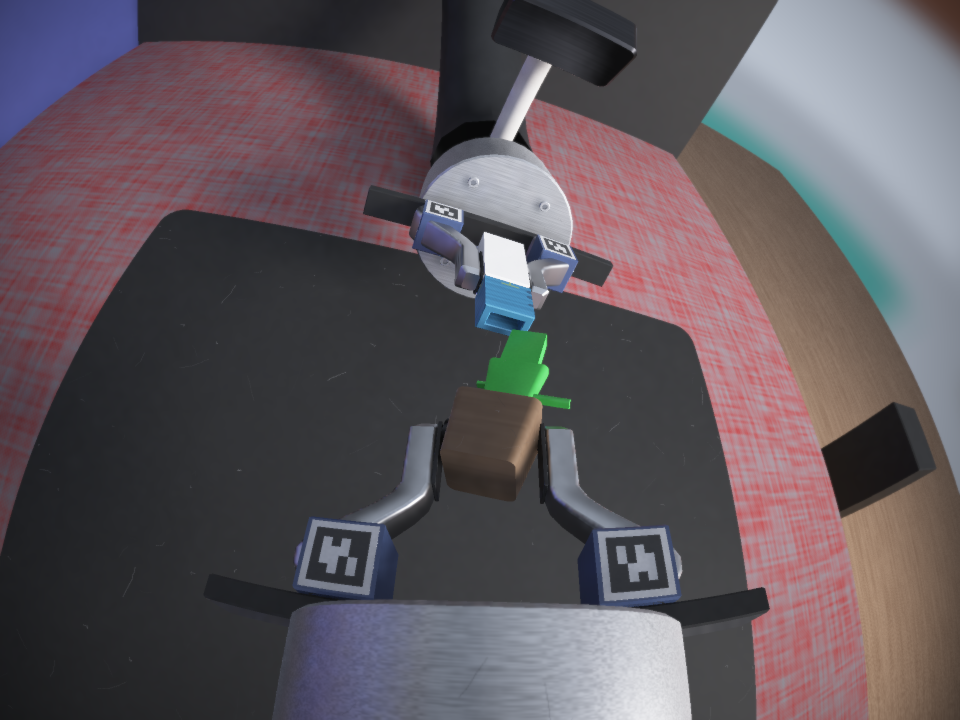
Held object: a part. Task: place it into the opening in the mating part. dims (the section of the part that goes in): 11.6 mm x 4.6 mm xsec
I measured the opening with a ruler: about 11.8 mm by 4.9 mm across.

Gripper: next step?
Tilt the part's tail end 16.4° right and 6.2° to the far side, pivoting on its leading end. Roll it 24.0° clockwise, as seen from its tail end. Shift the part 8 mm left and 4 mm to the near side. Then push it straight in.
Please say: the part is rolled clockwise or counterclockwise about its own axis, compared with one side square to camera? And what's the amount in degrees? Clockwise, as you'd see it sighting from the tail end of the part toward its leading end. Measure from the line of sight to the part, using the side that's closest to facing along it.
Counterclockwise, 15.3°
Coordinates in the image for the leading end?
[529, 336]
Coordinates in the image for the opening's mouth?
[504, 323]
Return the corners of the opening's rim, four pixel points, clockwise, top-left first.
[490, 312], [524, 322], [518, 332], [485, 323]
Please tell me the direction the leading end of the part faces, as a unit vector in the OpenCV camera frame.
[0.29, -0.62, 0.73]
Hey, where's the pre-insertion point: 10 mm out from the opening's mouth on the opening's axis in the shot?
[506, 343]
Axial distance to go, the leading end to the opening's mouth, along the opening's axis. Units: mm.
4 mm
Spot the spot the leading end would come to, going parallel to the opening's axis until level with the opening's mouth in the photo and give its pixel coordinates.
[528, 329]
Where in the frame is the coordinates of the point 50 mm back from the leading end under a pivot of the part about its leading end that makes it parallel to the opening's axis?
[544, 469]
